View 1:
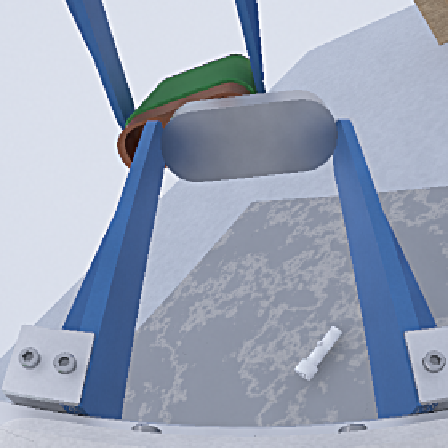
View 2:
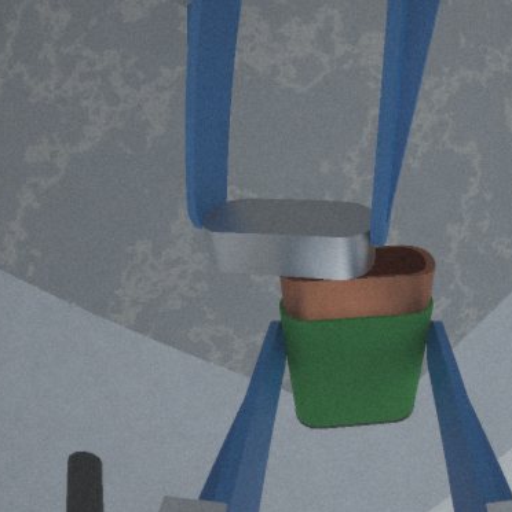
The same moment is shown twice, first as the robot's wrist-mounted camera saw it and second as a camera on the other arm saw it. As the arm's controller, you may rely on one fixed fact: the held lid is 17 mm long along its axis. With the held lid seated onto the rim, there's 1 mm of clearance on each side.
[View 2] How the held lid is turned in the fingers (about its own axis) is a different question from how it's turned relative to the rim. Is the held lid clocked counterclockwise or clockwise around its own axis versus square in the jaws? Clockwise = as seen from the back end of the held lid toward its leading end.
counterclockwise

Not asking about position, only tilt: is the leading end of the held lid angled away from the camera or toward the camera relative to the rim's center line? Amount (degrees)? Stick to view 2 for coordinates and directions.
away, 1 degree

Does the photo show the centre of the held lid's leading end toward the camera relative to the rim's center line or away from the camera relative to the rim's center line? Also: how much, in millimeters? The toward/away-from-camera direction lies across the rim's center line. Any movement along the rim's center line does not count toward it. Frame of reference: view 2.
away, 5.4 mm

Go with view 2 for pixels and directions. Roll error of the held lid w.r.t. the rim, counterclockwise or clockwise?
clockwise

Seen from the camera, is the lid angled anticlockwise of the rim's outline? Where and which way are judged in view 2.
No

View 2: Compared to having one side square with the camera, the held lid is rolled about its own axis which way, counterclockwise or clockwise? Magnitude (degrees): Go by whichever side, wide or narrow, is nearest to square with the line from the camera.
clockwise, 17 degrees
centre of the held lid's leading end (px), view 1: (249, 128)
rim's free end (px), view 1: (184, 134)
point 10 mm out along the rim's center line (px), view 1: (180, 142)
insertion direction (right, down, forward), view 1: [0.02, -0.30, 0.95]
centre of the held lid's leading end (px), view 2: (290, 255)
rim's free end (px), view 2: (358, 261)
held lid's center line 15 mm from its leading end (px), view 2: (286, 220)
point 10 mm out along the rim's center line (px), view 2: (358, 237)
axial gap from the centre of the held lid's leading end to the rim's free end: 0.5 mm
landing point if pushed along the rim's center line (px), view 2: (290, 256)
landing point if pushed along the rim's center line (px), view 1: (249, 128)
